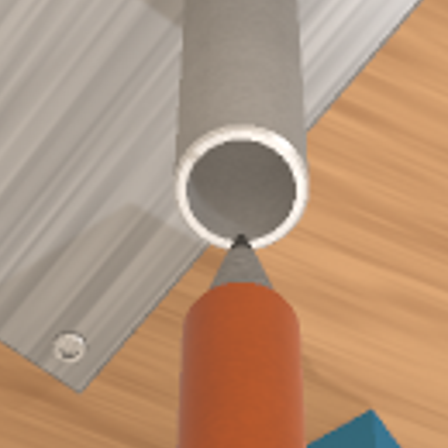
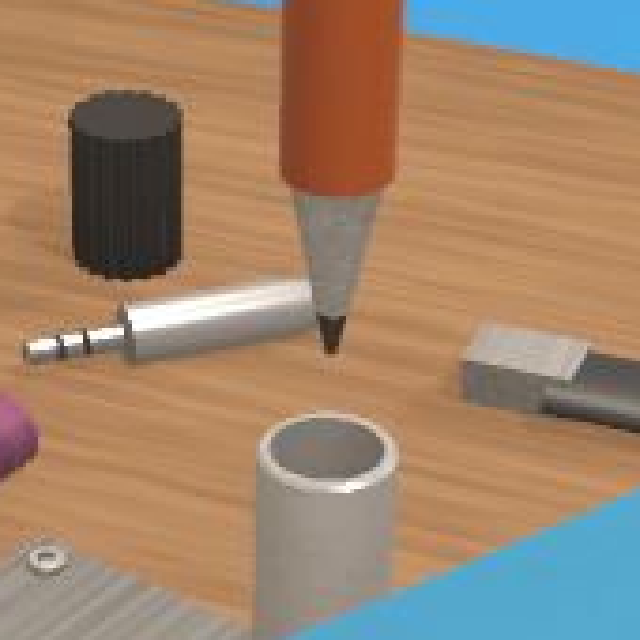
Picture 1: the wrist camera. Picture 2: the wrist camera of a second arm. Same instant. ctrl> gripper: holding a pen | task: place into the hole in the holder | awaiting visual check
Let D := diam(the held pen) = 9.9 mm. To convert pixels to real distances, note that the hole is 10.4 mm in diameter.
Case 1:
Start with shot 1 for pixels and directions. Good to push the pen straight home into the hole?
Yes. It's lined up and straight, so slide it straight in.
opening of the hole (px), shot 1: [241, 191]
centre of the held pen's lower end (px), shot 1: [241, 239]
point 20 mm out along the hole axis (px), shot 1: [241, 292]
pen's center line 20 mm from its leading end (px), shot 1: [241, 349]
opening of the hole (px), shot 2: [327, 448]
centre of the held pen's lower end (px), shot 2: [330, 352]
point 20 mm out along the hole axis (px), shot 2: [334, 250]
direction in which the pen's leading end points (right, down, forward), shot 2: [0.00, 0.78, 0.62]
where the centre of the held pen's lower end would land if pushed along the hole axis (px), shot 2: [327, 448]
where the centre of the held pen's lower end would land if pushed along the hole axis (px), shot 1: [241, 191]

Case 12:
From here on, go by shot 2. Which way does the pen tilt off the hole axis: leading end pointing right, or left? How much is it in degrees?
0 degrees

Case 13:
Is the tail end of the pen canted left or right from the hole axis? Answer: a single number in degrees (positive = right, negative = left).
0
